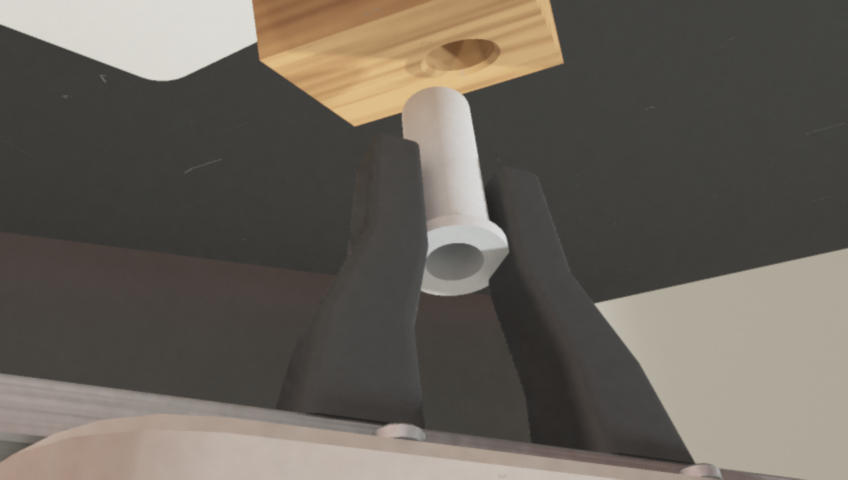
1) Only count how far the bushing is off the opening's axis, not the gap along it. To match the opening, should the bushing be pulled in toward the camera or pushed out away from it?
Pushed out

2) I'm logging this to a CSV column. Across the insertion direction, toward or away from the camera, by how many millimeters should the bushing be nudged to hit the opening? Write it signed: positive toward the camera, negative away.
-3.9

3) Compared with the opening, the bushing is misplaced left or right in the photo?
Left

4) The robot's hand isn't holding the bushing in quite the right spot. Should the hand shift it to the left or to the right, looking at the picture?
It should shift it to the right.

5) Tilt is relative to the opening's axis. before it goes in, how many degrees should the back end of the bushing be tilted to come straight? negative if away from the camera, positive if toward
-28.9°

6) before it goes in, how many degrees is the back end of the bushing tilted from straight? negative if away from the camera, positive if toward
+28.9°
